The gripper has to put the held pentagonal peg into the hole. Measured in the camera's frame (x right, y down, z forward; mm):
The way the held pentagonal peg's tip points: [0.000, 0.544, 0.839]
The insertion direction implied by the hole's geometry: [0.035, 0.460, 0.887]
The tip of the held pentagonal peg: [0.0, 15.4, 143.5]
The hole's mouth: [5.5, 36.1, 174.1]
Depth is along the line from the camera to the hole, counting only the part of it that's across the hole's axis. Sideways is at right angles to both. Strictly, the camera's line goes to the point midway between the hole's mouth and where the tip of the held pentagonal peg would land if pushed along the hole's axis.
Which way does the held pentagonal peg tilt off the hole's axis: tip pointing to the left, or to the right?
Left
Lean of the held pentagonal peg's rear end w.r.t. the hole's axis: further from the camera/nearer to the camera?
Further
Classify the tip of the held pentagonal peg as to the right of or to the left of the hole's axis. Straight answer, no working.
Left
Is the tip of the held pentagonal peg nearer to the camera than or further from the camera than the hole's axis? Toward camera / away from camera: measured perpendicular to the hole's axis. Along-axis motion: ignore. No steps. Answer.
Further
